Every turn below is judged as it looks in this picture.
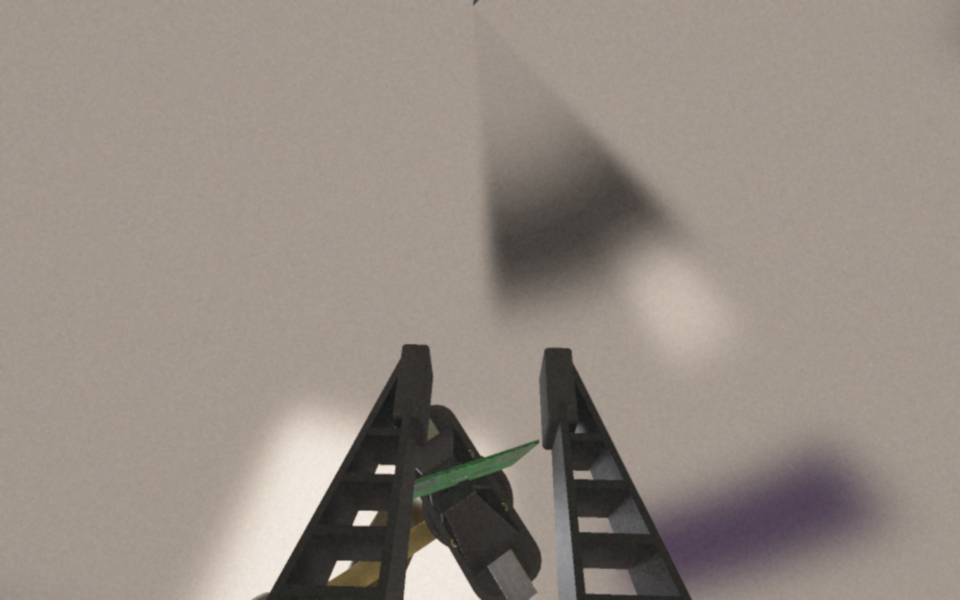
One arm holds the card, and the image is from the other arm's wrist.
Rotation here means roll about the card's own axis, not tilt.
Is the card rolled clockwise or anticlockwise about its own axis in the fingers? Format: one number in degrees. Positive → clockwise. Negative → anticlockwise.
16
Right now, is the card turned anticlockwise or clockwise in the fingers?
clockwise
